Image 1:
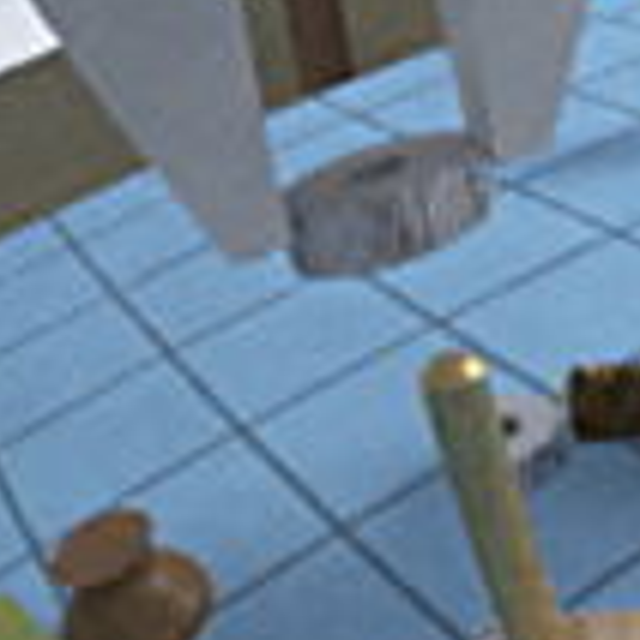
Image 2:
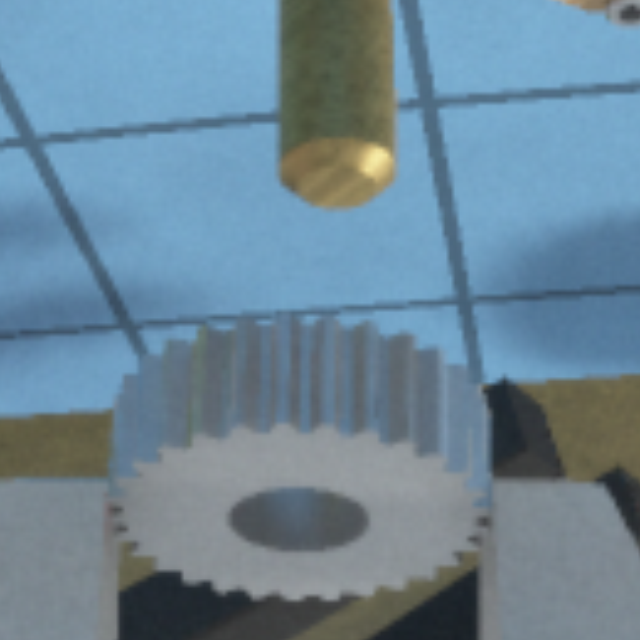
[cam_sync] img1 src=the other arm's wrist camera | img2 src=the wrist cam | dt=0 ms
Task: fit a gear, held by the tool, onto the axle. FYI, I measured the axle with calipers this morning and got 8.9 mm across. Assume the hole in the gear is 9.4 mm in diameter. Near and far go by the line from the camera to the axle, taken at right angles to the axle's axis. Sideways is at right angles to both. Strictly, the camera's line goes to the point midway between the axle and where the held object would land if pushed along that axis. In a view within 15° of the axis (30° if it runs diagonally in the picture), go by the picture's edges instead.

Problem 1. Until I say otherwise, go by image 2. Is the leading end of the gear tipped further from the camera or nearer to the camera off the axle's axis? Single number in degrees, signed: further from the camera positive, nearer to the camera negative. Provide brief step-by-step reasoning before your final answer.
Leading end at (301, 417)
10 mm back along its center line: (298, 547)
If it were straight, that would be at (300, 553)
The difference has a component of 4.9 px nearer to the camera
At about 5.4 px/mm, that's 4.9 / 5.4 = 0.9 mm
Its tail end leans asin(0.9 / 10) = 5° that way, so its leading end points further from the camera
Final answer: 5

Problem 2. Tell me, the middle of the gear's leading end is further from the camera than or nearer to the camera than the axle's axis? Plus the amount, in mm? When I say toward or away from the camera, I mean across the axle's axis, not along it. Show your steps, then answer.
Image 2: leading end at (301, 417), axle at (337, 188)
Image 1: leading end at (392, 233), axle at (447, 361)
Let g be the gap along the axis, d the offset away from image 2's camera, and s the offset to the right in image 2
s ≈ -2.6 mm
In image 2 it looks 15.7 mm out along the axis: 0.84 g + 0.54 d + 0.01 s = 15.7
In image 1 it looks 16.3 mm out along the axis: 0.88 g - 0.46 d + 0.11 s = 16.3
Solving: g = 18.8 mm, d = -0.1 mm
Final answer: Nearer, 0.1 mm

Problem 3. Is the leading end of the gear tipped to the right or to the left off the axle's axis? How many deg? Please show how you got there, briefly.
Leading end at (301, 417)
10 mm back along its center line: (298, 547)
If it were straight, that would be at (300, 553)
The difference has a component of 1.7 px to the left
At about 15.08 px/mm, that's 1.7 / 15.08 = 0.1 mm
Its tail end leans asin(0.1 / 10) = 1° that way, so its leading end points to the right
Final answer: Right, 1 deg

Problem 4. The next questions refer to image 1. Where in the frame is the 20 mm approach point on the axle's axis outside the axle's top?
(410, 216)

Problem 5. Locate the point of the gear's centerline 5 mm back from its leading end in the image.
(381, 194)

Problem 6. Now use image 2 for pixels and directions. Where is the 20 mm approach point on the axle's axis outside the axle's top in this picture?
(338, 435)

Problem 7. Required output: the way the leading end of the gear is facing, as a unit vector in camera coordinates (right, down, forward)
[0.03, -0.86, 0.52]

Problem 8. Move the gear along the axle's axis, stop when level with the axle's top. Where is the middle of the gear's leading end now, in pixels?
(302, 187)

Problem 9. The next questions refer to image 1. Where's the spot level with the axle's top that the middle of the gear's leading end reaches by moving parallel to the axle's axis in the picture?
(429, 369)
